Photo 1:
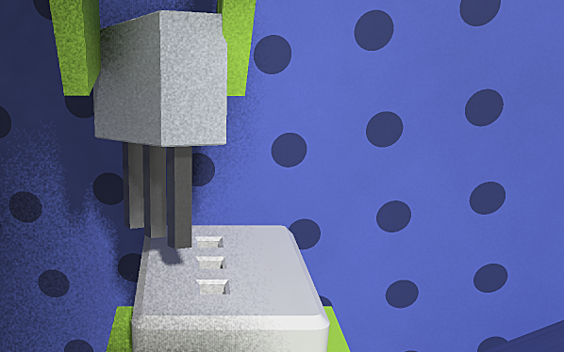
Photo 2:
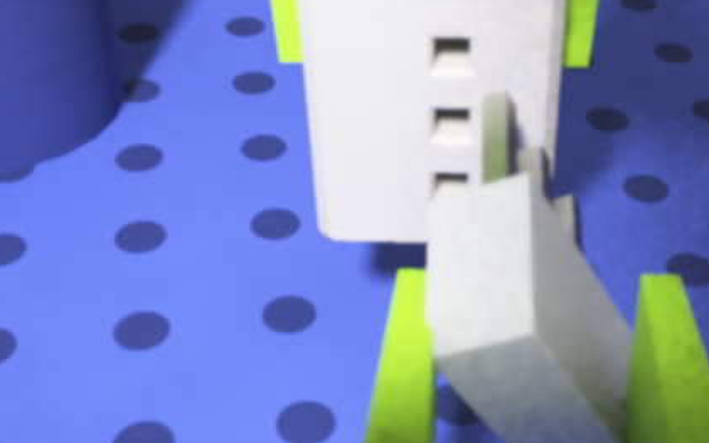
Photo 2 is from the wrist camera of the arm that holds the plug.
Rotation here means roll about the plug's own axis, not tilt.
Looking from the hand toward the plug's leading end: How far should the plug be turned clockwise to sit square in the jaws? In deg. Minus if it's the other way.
26
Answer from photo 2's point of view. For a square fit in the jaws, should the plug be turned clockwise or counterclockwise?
Clockwise
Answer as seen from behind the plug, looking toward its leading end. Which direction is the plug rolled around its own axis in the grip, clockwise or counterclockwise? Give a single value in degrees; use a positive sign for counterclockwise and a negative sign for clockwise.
26
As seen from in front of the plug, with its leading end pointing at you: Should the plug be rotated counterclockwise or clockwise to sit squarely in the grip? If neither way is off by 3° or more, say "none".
Counterclockwise
